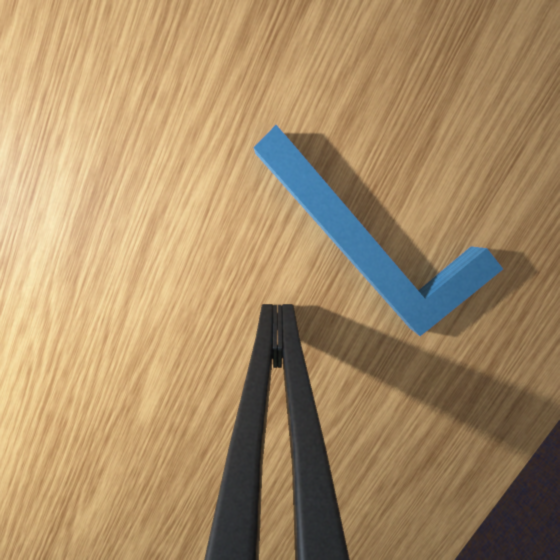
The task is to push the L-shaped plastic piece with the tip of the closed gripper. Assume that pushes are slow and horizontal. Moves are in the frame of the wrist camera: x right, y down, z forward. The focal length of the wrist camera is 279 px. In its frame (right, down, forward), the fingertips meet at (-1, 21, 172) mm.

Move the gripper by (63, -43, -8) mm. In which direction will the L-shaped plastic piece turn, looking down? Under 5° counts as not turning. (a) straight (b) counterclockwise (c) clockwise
a

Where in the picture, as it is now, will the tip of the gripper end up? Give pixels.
(385, 242)

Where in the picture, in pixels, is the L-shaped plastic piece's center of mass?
(375, 248)

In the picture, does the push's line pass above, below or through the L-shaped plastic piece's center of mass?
Through it
